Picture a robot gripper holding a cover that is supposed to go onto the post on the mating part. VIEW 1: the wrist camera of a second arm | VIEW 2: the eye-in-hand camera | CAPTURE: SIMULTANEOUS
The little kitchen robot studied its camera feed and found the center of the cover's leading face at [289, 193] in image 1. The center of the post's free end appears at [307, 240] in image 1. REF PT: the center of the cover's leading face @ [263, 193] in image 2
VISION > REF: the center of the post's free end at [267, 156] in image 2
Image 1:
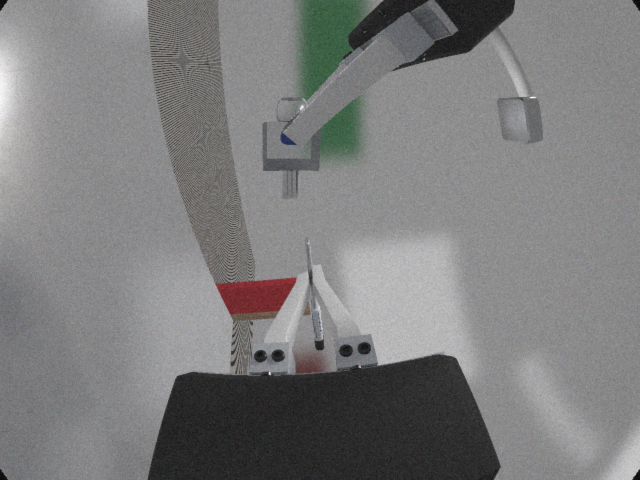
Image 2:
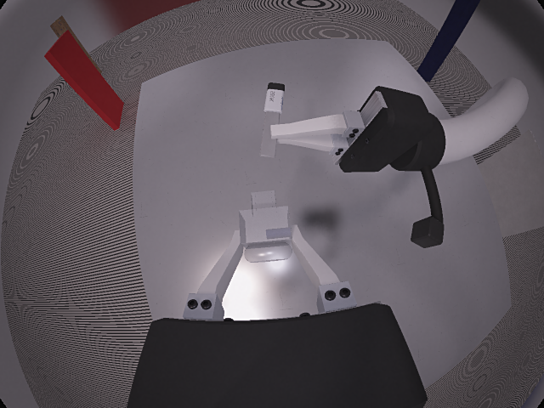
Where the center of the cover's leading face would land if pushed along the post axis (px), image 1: [295, 241]
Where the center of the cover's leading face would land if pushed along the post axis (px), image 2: [267, 160]
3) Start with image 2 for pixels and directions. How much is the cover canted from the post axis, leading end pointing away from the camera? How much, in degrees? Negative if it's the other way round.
7.9
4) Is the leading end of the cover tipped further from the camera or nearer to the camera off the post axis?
Further
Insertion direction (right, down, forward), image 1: [0.09, 0.94, 0.32]
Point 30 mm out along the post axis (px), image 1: [302, 194]
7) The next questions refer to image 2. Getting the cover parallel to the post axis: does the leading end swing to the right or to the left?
Right
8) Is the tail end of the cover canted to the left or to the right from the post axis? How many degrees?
10.0 degrees right
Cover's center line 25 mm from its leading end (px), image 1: [290, 153]
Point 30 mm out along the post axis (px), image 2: [263, 189]
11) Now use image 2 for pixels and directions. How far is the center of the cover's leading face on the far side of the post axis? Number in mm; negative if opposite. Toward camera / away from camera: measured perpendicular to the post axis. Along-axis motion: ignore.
8
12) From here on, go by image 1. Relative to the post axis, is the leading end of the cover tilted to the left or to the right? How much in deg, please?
7.0 degrees left
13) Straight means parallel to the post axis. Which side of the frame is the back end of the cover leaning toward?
Right
